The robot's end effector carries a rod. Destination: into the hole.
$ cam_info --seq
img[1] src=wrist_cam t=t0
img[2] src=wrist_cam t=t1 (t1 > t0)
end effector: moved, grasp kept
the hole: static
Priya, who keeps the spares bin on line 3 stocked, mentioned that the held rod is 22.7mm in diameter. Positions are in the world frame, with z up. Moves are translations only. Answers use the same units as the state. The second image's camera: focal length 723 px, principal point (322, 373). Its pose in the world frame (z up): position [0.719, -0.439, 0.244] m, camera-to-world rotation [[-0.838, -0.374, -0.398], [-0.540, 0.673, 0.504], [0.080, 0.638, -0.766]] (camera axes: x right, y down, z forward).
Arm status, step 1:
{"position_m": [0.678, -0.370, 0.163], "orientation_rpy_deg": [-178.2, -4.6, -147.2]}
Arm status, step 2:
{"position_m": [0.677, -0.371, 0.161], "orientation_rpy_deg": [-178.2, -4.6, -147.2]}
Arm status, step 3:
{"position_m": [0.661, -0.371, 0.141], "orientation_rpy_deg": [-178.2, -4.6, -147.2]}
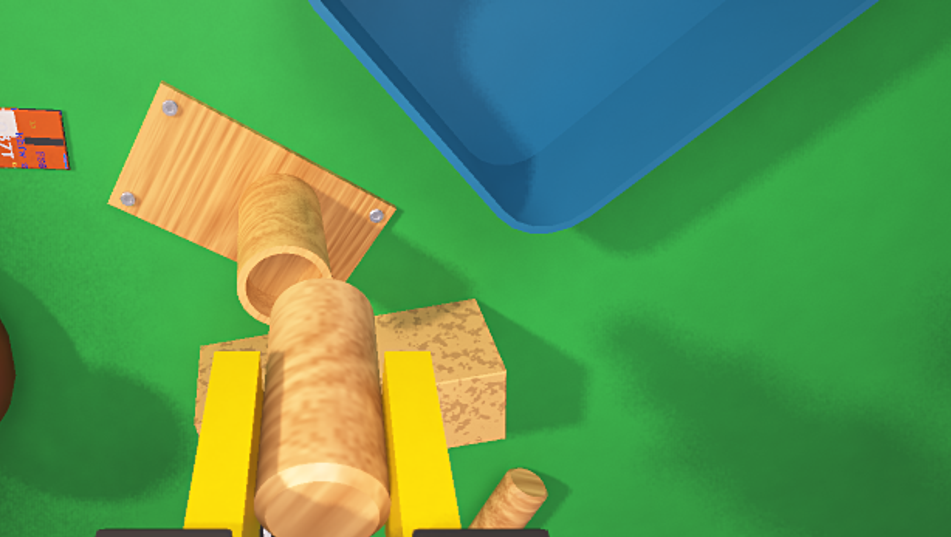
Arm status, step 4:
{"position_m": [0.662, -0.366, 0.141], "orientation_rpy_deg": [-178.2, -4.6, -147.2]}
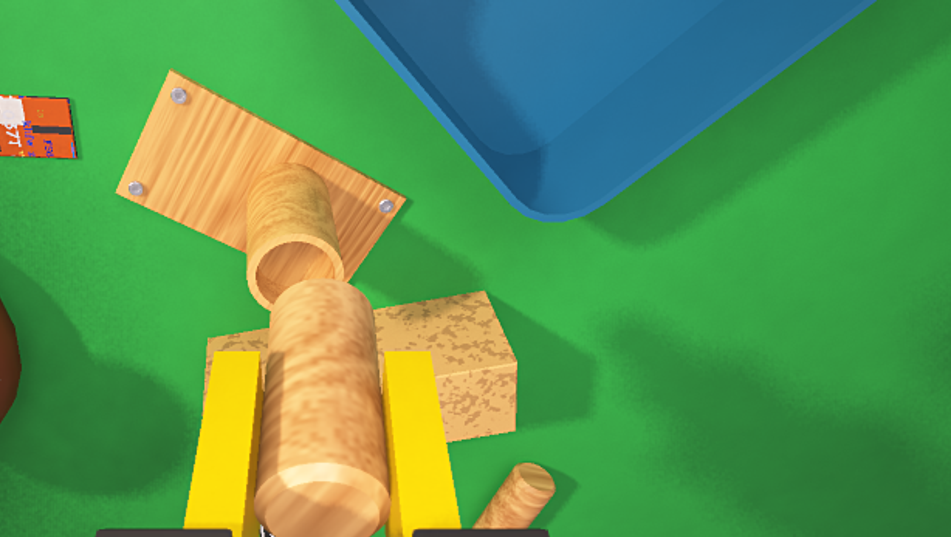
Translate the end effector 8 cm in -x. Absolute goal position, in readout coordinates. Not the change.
[0.582, -0.366, 0.141]
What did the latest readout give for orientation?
[-178.2, -4.6, -147.2]
